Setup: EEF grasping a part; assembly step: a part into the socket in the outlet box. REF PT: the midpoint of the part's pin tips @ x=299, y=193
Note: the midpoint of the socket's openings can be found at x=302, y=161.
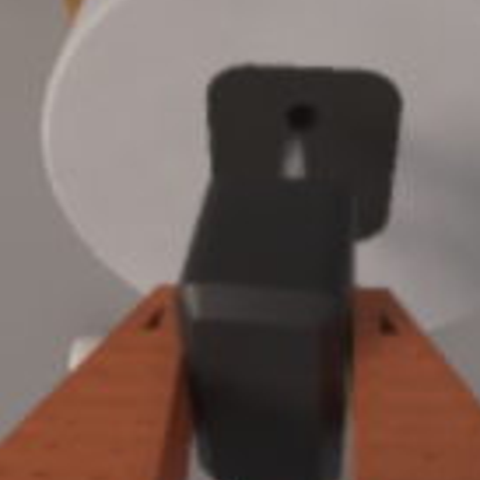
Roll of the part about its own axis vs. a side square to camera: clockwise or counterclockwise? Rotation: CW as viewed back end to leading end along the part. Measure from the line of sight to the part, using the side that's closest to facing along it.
counterclockwise
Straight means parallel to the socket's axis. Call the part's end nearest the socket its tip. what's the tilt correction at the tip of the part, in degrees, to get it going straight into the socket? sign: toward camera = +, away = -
+2°
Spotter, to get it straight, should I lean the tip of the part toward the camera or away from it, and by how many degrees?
Toward the camera, 2°
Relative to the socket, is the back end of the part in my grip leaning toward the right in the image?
No
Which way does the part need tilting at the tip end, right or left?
Left
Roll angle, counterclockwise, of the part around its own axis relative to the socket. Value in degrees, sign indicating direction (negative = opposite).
2
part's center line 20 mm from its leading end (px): x=284, y=281
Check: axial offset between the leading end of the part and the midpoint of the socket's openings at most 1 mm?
no
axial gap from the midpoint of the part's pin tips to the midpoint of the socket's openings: 8.3 mm
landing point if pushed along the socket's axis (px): x=302, y=159
